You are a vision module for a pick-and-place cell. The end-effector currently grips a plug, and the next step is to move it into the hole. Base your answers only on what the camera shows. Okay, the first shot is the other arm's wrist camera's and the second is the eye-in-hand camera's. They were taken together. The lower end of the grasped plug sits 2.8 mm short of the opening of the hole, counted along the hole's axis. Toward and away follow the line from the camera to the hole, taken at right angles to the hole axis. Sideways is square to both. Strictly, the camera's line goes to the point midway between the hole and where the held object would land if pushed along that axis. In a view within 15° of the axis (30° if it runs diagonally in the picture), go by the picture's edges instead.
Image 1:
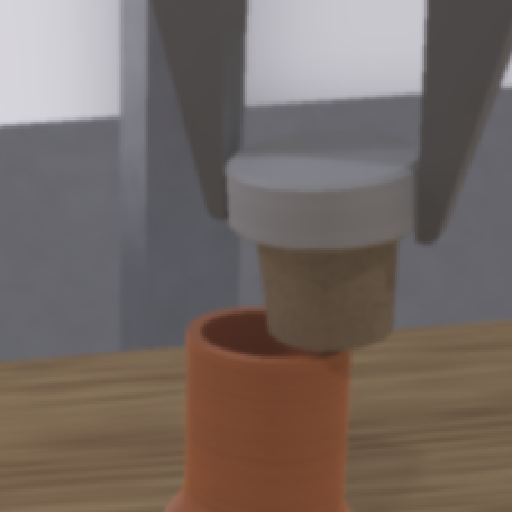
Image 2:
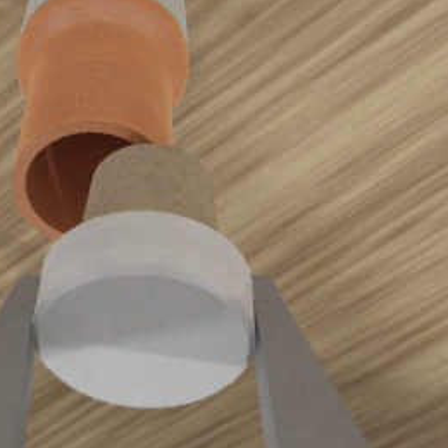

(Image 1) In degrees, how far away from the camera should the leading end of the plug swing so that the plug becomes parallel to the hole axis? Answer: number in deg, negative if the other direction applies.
-4
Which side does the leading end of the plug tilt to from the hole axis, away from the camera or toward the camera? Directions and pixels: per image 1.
Away
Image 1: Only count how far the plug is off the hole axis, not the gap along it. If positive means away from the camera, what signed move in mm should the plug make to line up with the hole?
+2 mm
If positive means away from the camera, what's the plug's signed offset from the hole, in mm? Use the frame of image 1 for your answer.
-2 mm
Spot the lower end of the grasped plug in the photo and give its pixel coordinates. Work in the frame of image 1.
(329, 326)
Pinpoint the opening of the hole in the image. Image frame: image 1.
(268, 333)
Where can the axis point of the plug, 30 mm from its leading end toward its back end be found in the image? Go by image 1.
(324, 173)
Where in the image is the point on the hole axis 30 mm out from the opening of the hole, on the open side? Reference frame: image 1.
(273, 181)
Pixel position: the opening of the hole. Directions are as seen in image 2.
(93, 187)
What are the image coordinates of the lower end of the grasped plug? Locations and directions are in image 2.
(152, 189)
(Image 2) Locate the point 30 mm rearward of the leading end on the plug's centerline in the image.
(143, 327)
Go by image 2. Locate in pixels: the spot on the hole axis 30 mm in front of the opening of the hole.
(83, 311)
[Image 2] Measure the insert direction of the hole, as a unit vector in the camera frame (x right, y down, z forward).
[0.00, -0.50, 0.86]
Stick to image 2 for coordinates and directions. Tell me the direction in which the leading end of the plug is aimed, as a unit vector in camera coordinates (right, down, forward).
[0.05, -0.58, 0.82]
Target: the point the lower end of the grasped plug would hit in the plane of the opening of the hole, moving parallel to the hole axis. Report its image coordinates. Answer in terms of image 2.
(152, 179)
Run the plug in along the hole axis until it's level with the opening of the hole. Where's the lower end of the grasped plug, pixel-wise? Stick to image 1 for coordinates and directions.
(328, 340)
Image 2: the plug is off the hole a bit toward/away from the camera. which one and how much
toward, 2 mm
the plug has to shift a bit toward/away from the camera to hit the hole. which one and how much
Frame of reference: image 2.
away, 2 mm
